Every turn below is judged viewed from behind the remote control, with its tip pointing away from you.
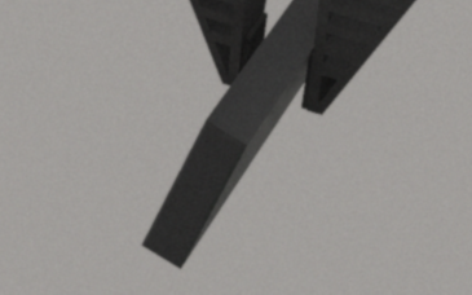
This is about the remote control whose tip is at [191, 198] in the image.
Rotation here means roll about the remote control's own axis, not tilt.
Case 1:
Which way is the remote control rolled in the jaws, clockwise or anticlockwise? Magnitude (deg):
16° anticlockwise
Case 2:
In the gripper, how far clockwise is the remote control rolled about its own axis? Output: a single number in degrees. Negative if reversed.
-16
